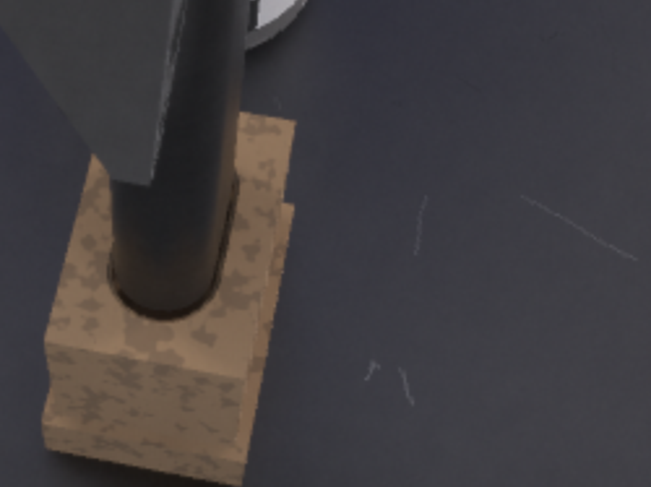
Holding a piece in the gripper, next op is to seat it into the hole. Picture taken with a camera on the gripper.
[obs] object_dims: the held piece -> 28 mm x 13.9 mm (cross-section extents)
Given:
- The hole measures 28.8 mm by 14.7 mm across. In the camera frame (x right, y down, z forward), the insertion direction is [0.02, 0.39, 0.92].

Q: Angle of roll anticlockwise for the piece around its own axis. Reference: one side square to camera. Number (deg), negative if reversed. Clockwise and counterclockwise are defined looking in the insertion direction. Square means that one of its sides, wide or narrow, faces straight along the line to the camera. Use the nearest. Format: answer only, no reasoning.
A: -10.1
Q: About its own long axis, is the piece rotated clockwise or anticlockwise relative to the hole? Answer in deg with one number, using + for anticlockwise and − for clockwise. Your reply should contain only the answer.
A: 0.0
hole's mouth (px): [174, 227]
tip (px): [174, 222]
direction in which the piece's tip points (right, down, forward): [0.02, 0.39, 0.92]
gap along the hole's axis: 1 mm
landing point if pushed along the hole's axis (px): [174, 226]
